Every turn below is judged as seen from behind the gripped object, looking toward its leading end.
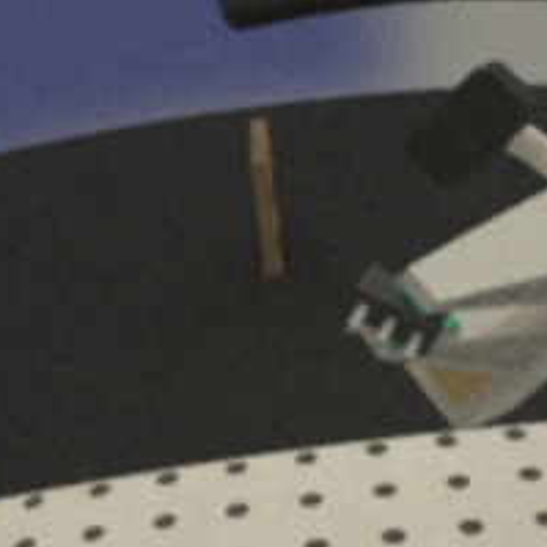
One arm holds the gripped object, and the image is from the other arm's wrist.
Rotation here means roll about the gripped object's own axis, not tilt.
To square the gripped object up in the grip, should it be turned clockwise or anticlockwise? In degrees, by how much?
Anticlockwise, 11.3°
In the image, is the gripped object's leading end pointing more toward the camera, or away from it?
Toward
